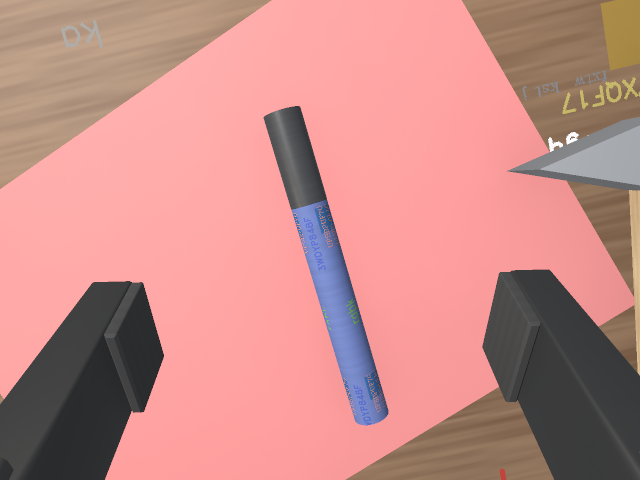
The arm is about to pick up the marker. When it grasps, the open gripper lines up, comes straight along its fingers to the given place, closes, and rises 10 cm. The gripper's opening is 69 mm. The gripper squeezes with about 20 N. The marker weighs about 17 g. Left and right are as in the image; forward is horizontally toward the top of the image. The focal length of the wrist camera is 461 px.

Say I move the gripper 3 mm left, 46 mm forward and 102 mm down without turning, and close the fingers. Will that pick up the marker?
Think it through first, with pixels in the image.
Open fingertips: [229, 139] and [397, 134]
Their height above the table: 12 mm
Way in: clear.
The fingers overlap it by 9 mm from their tips.
Width at the pads: 16 mm
Once gripped, the pads press on it about 15° from head-on.
Weight: about 17 g
Center of mass: [328, 269]
The pads can hold that.
Answer: Yes

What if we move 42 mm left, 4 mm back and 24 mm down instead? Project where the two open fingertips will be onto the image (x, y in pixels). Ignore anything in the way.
[26, 308] and [294, 301]

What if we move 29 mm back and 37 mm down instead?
[203, 376] and [438, 369]

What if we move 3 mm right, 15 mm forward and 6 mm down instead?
[176, 242] and [498, 233]

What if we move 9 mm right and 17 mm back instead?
[200, 398] and [527, 389]
